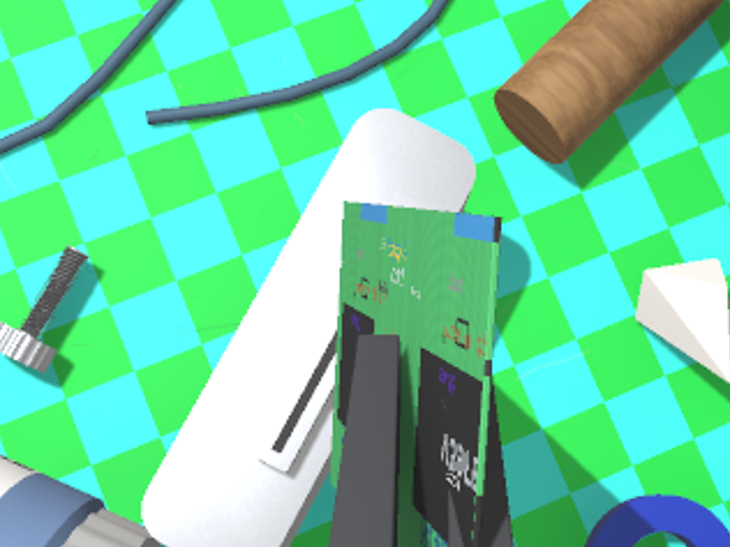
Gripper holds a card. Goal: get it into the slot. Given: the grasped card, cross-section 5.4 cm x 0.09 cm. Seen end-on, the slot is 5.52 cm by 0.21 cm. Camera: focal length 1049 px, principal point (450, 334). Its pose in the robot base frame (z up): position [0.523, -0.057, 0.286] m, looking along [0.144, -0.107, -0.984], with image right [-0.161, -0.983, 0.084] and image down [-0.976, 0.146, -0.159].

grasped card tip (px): (338, 343)
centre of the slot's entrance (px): (343, 328)
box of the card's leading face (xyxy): [330, 208, 347, 474]
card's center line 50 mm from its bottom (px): (403, 395)
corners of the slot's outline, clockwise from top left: (401, 210), (410, 214), (281, 452), (271, 447)
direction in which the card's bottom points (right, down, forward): [-0.29, -0.14, 0.95]
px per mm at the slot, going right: 5.0
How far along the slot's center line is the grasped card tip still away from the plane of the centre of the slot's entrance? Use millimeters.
Hard to tell from nearly end-on: roughly 0 to 13 mm. A look from the side would settle it.
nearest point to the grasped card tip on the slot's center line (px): (342, 320)
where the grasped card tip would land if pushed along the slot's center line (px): (339, 350)
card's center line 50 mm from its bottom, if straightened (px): (331, 291)
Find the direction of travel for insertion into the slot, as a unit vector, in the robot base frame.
[0.00, 0.00, -1.00]
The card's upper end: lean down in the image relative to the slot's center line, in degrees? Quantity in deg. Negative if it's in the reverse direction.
17
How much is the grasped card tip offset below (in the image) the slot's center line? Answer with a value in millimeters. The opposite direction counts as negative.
4.5
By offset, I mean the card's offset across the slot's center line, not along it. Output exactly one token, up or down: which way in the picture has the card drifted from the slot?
down
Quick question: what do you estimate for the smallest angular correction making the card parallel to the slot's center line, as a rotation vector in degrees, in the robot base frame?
[-10, 19, 0]
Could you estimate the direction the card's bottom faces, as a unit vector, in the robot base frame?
[0.32, 0.16, -0.93]
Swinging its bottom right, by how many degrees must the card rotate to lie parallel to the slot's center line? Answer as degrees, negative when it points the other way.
12
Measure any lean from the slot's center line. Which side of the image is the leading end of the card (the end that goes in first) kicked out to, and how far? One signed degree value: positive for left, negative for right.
12°
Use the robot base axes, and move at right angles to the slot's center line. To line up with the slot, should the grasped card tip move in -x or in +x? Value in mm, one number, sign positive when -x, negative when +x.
-4.3
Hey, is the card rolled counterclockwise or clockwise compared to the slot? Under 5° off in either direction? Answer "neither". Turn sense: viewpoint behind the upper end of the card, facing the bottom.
counterclockwise
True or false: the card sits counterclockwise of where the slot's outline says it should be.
True.
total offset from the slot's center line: 4.5 mm
